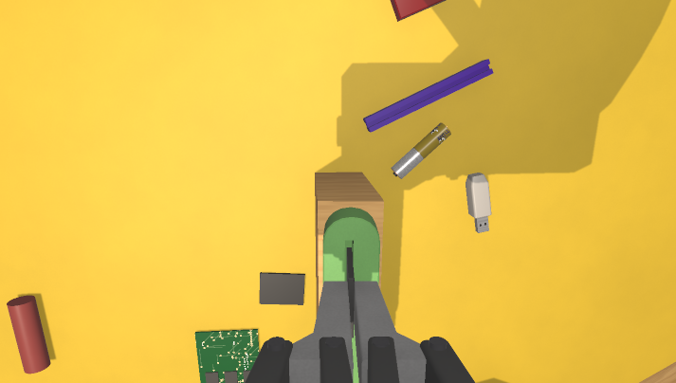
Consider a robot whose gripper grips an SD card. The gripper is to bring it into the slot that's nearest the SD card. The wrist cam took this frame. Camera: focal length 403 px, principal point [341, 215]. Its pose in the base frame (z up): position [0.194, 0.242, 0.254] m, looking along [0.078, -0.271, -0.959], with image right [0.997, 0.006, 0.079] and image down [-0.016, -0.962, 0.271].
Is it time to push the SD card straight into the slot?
Yes. It's lined up and straight, so guide it straight in.
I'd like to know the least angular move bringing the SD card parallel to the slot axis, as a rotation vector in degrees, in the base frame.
[0, 0, 0]
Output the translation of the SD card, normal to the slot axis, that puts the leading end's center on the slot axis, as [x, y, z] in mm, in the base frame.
[0.2, 0.1, 0.0]
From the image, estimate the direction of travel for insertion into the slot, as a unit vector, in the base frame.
[0.07, 0.00, -1.00]
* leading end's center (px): [348, 273]
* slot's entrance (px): [348, 267]
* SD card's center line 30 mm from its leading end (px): [350, 306]
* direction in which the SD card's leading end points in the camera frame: [-0.01, -0.27, 0.96]
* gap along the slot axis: 6.3 mm
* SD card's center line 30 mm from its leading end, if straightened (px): [350, 306]
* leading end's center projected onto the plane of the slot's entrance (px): [348, 267]
